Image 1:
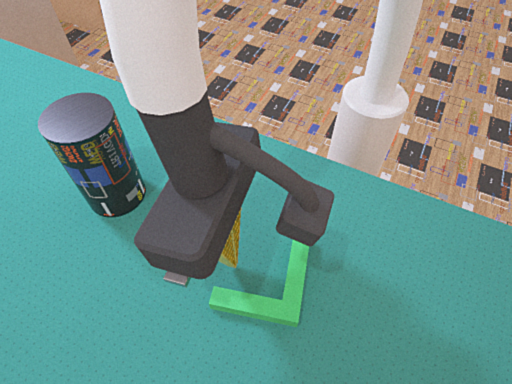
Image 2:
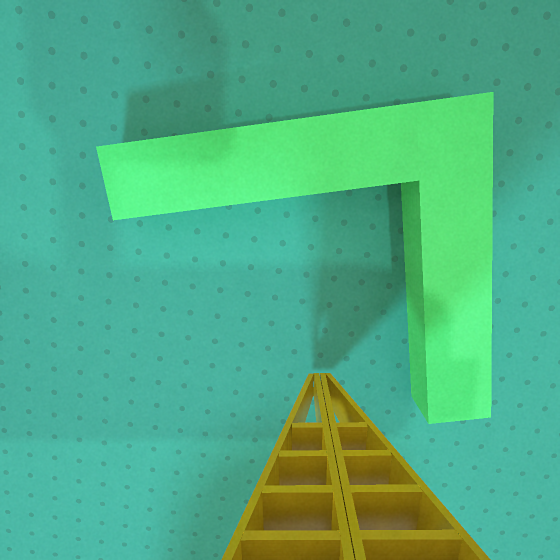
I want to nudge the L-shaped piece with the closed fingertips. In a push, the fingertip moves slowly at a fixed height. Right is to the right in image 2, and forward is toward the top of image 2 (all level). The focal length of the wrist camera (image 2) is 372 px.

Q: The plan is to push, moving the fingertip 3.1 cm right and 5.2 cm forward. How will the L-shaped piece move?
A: It slides, and turns counterclockwise by about 20° (seen from above).
